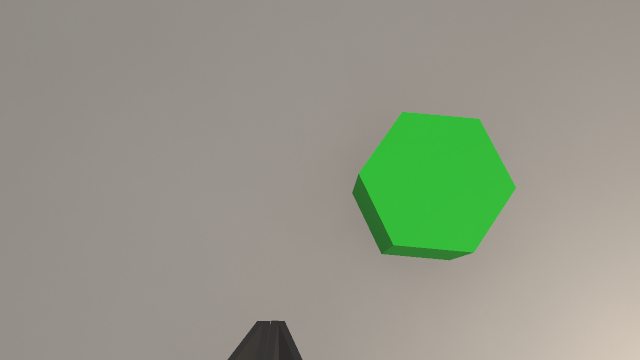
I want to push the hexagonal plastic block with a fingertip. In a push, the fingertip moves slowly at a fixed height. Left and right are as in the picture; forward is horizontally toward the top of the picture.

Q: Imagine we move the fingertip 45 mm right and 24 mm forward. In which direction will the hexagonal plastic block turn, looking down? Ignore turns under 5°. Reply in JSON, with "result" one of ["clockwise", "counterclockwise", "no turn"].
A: {"result": "counterclockwise"}
